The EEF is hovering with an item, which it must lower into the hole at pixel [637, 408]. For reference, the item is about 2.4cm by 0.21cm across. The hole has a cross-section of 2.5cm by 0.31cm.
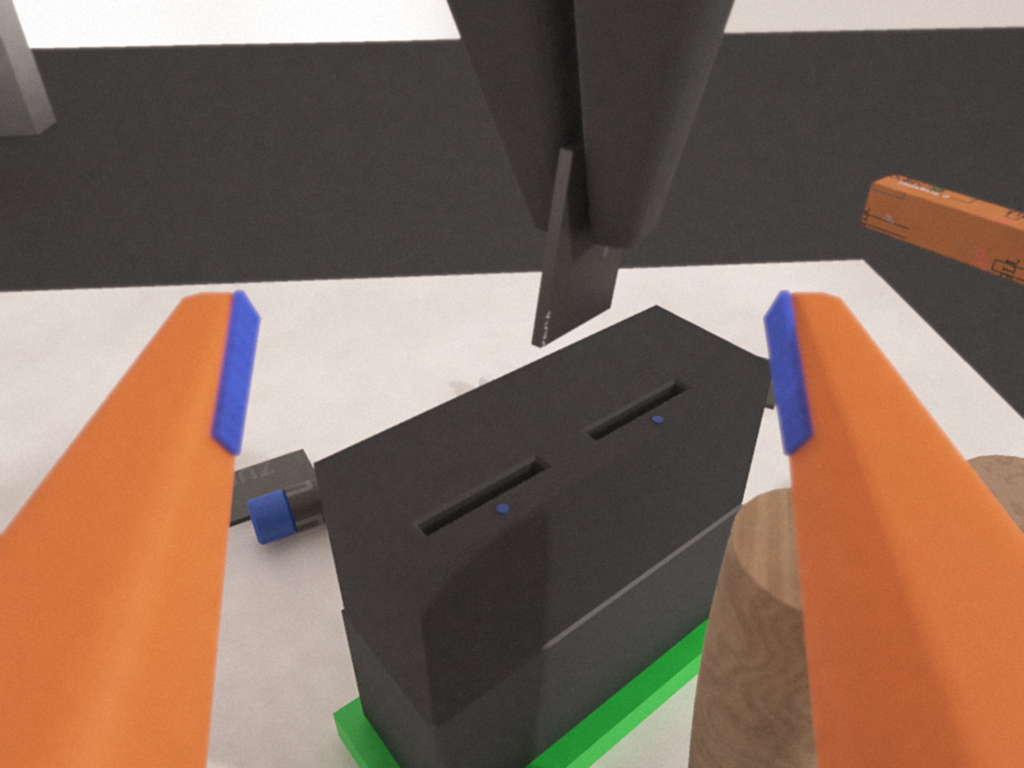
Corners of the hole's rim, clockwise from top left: (585, 430), (675, 380), (686, 387), (596, 438)
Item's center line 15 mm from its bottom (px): (587, 244)
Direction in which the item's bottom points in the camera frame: [-0.12, 0.86, 0.49]
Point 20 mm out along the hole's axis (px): (648, 318)
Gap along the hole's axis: 20 mm
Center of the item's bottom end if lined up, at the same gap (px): (647, 320)
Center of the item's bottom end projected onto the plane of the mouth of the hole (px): (568, 414)
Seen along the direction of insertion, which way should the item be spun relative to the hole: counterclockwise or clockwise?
It should be spun clockwise.
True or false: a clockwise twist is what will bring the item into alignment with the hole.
True
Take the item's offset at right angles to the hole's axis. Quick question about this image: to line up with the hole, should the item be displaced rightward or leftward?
It should be displaced rightward.
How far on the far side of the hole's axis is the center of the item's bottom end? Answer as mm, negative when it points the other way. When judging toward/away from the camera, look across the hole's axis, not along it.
-4
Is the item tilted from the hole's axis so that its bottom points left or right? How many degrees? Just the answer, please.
Left, 6.4 deg
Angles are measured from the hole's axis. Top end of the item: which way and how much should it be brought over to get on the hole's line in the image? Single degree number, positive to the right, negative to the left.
-6.4°
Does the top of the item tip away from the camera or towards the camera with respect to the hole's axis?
Away
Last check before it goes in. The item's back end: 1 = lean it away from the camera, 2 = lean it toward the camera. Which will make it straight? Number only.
2
